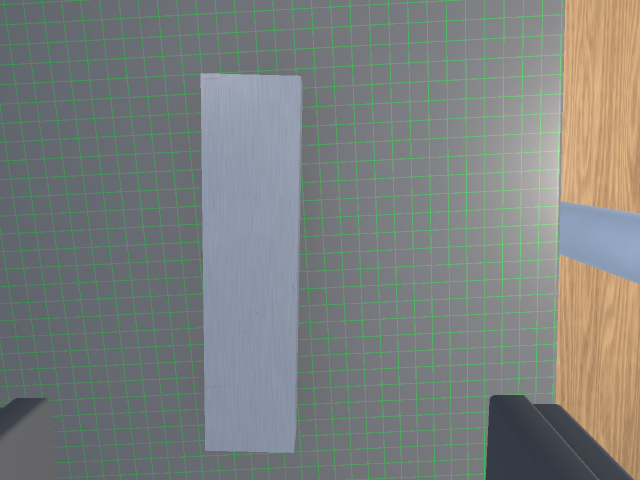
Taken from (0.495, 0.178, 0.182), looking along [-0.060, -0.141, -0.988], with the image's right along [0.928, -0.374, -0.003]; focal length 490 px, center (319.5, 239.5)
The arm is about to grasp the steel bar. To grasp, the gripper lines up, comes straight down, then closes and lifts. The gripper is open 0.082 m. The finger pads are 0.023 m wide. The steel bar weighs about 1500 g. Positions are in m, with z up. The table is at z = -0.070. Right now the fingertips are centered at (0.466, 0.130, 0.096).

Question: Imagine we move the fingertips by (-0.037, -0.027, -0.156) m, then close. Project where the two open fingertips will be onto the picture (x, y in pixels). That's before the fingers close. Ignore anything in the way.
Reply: (176, 349) and (334, 348)

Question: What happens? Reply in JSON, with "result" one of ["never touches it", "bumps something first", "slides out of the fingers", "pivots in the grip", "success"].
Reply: {"result": "pivots in the grip"}

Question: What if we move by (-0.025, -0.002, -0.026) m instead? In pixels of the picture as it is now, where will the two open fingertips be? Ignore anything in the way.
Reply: (26, 438) and (358, 436)

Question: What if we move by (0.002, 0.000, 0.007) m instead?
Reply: (45, 479) and (506, 476)

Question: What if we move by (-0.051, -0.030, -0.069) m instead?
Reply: (70, 464) and (307, 463)

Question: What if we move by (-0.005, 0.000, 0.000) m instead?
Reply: (32, 469) and (459, 467)

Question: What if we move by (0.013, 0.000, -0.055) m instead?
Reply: (192, 336) and (465, 334)

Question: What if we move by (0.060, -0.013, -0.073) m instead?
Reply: (351, 301) and (596, 299)

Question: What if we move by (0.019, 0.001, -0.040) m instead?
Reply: (196, 344) and (500, 342)
